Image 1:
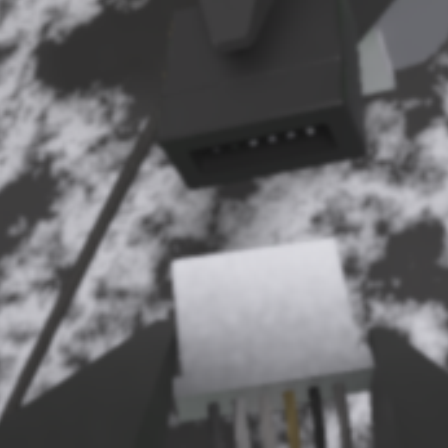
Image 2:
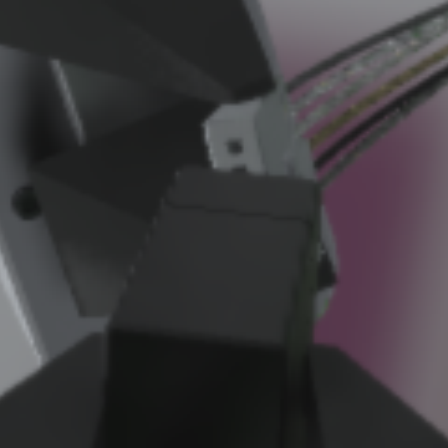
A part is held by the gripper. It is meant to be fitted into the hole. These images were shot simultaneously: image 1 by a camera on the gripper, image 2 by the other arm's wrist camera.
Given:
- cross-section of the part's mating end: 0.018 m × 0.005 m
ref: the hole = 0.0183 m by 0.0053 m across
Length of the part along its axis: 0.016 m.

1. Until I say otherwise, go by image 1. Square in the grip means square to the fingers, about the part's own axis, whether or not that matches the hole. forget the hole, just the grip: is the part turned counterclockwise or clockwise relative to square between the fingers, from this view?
counterclockwise
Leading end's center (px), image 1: x=254, y=259
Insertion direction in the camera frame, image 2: [-0.19, 0.25, -0.95]

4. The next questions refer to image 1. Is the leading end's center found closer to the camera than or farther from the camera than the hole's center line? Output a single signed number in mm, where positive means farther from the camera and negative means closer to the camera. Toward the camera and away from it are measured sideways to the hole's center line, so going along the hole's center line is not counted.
-1.8

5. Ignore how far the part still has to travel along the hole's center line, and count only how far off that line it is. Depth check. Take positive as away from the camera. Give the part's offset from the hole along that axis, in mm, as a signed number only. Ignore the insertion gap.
-1.8
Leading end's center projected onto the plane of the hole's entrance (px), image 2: x=219, y=307
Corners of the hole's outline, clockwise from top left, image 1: x=186, y=151, x=327, y=122, x=338, y=148, x=202, y=175
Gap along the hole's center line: 17.1 mm
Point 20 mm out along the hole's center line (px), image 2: x=274, y=201
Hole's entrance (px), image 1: x=262, y=150
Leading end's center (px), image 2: x=249, y=212
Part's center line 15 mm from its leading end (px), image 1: x=275, y=389

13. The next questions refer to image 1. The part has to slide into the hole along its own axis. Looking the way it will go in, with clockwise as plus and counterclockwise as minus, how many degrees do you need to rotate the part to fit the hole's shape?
-16.8°

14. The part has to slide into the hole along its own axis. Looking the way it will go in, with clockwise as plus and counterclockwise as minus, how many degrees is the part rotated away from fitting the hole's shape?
+16.8°
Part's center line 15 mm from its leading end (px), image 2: x=275, y=169
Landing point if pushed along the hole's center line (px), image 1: x=257, y=140
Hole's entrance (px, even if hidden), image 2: x=243, y=310
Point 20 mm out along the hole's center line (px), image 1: x=259, y=292

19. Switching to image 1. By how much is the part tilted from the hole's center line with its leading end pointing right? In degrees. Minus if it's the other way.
-9.2

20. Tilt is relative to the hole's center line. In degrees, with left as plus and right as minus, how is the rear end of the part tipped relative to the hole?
-9.2°
